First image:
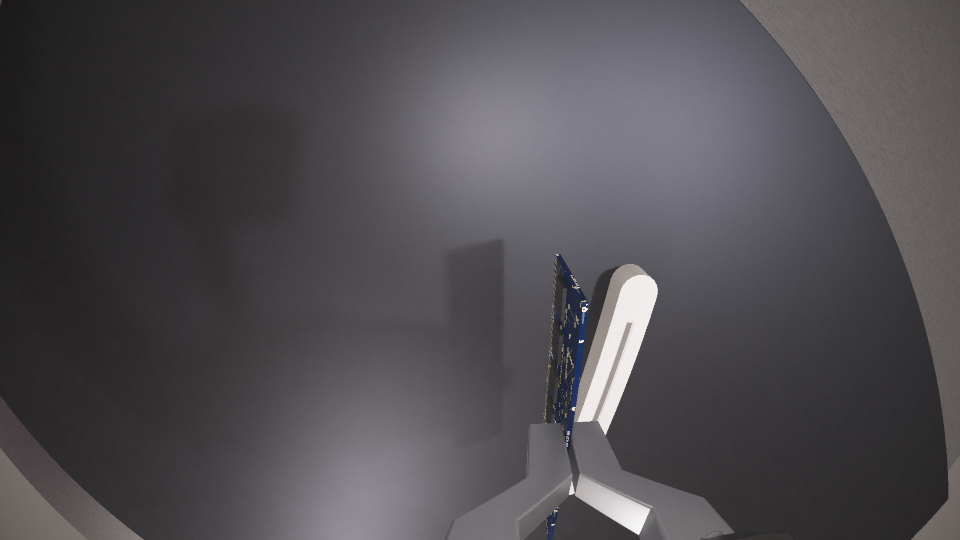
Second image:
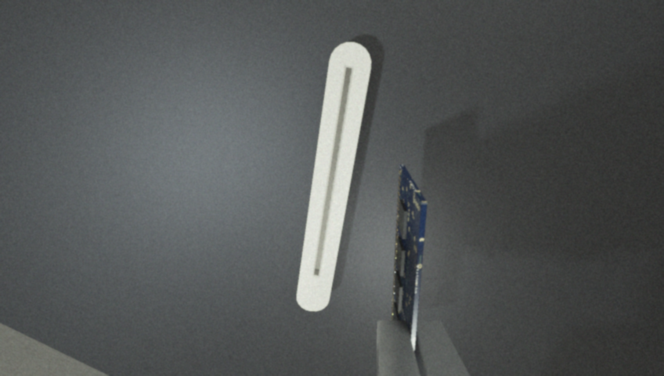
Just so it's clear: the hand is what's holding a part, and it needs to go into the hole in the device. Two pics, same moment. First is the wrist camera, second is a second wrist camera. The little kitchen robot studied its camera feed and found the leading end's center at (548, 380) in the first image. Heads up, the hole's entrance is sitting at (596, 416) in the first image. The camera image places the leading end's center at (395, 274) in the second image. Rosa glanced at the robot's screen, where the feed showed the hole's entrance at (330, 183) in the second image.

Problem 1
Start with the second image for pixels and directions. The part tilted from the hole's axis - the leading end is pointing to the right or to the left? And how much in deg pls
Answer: Right, 0.3 degrees

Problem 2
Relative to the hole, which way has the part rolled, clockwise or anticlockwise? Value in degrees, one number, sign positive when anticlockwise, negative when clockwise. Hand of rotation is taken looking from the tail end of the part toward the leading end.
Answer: 9.4

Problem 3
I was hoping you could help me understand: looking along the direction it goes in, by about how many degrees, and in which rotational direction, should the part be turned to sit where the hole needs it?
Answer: 9.4° clockwise

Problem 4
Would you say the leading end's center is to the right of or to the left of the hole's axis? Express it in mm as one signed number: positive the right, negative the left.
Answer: 21.8

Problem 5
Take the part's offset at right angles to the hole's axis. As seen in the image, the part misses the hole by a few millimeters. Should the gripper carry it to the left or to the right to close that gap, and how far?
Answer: To the left, 21.8 mm

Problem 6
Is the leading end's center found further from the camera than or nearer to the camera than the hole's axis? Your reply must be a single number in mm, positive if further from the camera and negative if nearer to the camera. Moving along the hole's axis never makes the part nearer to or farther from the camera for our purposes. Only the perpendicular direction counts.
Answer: 36.3

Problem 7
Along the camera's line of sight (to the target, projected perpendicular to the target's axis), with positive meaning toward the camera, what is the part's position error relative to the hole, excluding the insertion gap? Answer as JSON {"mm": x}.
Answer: {"mm": -36.3}
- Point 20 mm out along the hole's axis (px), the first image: (607, 447)
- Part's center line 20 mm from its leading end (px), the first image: (557, 416)
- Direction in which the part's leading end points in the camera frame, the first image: [0.01, -0.33, 0.94]
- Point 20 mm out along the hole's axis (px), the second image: (329, 201)
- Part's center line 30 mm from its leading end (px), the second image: (408, 329)
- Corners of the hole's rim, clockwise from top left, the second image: (345, 71), (351, 72), (318, 273), (314, 272)
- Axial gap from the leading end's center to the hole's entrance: 17.1 mm
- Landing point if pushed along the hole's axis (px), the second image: (389, 252)
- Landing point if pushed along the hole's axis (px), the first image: (543, 354)
